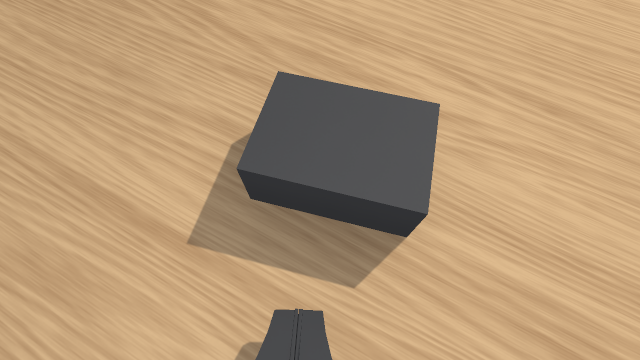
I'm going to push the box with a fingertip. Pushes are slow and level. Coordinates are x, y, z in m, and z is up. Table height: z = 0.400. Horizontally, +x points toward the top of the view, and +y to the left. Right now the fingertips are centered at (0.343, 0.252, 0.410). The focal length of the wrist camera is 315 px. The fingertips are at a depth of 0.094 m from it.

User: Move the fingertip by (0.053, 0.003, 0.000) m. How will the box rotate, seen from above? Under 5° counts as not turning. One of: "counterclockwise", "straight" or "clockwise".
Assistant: clockwise

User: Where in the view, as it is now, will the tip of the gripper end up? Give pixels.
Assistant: (296, 161)

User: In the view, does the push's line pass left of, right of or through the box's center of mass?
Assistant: Left of it
